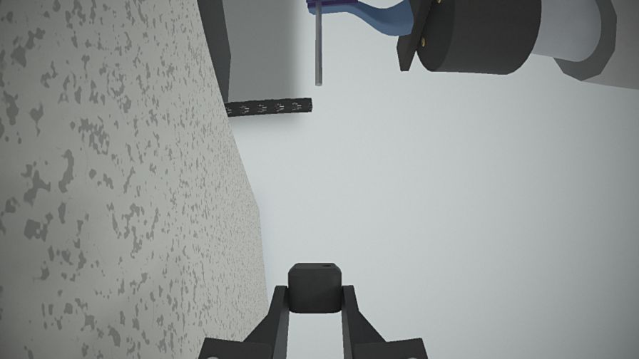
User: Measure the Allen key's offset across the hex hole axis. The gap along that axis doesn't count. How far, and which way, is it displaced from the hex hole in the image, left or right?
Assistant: 2 mm left

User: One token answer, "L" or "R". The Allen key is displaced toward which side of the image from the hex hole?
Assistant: L

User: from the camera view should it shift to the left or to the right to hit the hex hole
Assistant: to the right
